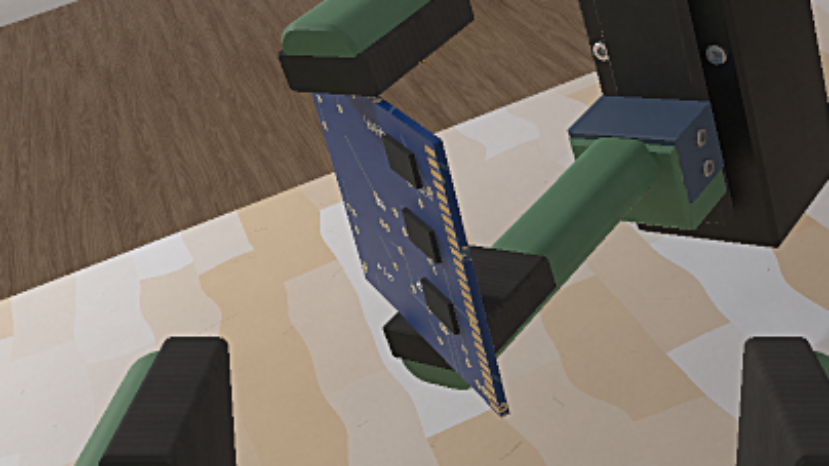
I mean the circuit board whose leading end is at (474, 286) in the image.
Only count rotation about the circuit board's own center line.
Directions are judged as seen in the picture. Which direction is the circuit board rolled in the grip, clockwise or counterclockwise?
Clockwise
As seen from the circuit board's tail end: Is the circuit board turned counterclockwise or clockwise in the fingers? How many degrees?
Counterclockwise, 4.3°
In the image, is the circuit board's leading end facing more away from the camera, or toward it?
Toward
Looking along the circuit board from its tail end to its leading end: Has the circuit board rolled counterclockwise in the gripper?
Yes
